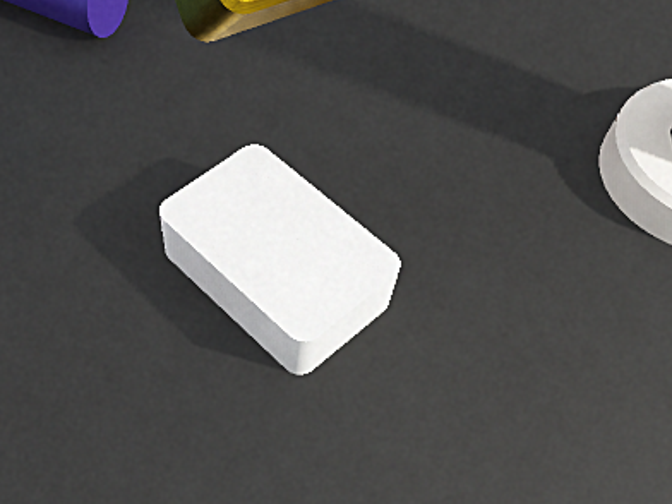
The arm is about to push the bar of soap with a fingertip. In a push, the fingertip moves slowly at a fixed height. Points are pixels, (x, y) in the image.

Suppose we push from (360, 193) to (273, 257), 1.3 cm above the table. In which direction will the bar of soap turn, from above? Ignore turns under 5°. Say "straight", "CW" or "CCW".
straight
